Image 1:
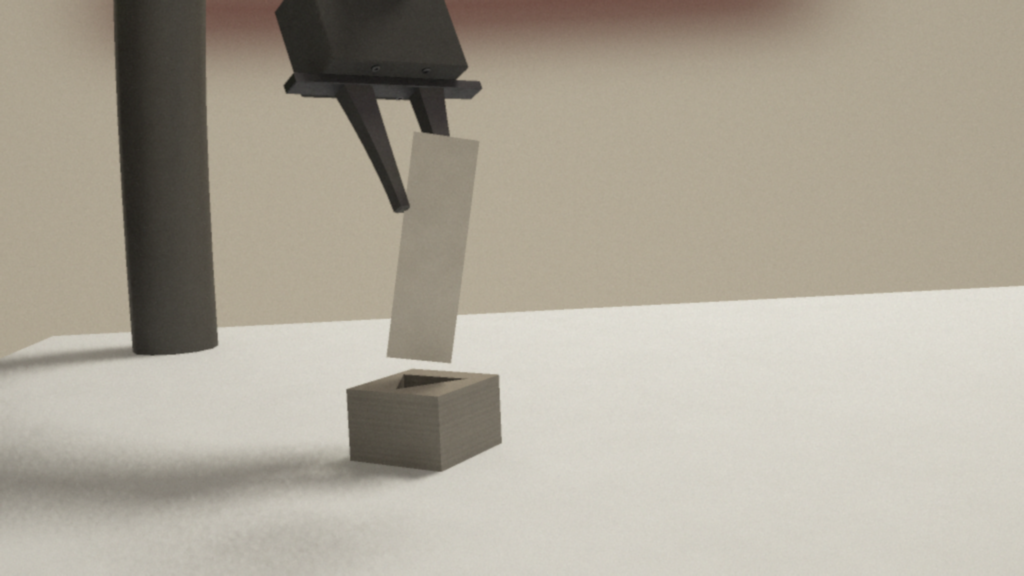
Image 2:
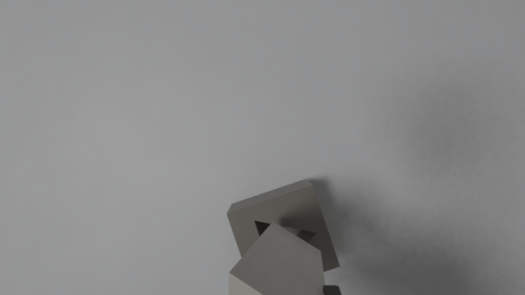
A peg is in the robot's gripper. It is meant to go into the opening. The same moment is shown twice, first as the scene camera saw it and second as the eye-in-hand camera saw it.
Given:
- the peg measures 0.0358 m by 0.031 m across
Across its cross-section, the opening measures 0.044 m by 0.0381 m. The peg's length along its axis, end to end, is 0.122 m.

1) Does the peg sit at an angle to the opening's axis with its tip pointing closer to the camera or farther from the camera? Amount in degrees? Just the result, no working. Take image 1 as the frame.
0°
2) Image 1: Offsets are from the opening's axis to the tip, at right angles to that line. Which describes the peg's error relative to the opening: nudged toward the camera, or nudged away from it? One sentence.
It's nudged toward the camera.
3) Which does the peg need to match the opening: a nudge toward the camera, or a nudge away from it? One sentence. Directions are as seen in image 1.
It needs a nudge away from the camera.
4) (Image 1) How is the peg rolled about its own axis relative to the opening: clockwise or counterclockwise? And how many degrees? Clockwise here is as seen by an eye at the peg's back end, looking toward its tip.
clockwise, 19°
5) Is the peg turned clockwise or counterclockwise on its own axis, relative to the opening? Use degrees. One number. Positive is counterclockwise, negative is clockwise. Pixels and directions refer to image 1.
-19
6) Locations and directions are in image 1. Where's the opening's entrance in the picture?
[422, 380]
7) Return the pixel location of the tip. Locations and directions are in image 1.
[416, 357]
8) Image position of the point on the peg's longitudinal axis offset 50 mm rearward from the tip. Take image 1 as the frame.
[427, 267]
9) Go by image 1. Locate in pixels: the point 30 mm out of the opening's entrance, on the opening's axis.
[419, 327]
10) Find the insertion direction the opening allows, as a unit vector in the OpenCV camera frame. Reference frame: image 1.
[0.04, 0.99, 0.10]
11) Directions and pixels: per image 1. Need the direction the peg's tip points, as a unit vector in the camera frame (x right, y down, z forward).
[-0.13, 0.99, 0.08]
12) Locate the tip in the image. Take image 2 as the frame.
[288, 249]
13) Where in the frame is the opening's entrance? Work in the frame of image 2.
[281, 244]
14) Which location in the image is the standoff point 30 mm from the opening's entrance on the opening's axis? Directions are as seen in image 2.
[284, 259]
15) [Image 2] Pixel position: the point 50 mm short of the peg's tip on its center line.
[282, 270]
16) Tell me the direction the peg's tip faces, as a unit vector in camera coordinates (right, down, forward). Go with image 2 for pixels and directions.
[0.14, 0.09, 0.99]
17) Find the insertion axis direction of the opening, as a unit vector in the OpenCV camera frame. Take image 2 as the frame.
[0.00, -0.01, 1.00]
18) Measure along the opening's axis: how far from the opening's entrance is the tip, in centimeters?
1.38 cm
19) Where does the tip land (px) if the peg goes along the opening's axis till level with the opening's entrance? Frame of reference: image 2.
[287, 243]
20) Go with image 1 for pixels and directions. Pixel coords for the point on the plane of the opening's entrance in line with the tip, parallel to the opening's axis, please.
[417, 381]
